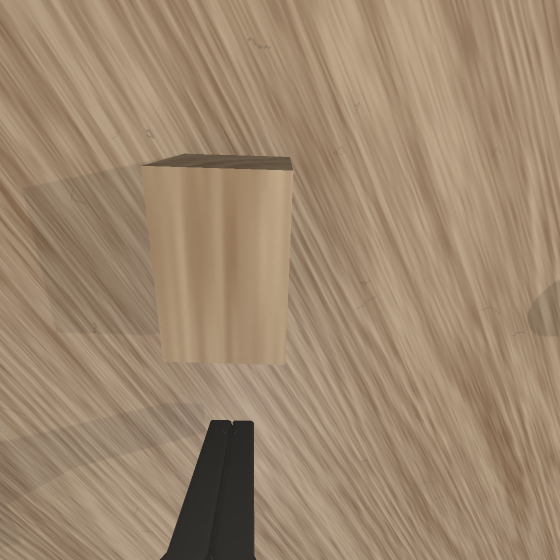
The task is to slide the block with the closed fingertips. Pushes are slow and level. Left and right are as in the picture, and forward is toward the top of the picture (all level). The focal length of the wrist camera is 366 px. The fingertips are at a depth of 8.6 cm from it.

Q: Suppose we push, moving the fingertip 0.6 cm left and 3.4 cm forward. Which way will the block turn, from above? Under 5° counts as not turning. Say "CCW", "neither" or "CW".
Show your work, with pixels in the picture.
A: The push goes from (232, 436) to (196, 306).
In the picture, it goes mostly up.
The center of mass is at (231, 251).
The push's line passes left of the center of mass.
Pushing up, left of the center of mass, turns it clockwise.
Answer: CW

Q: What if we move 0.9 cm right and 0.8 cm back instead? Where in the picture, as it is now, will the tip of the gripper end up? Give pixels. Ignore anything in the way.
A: (271, 462)
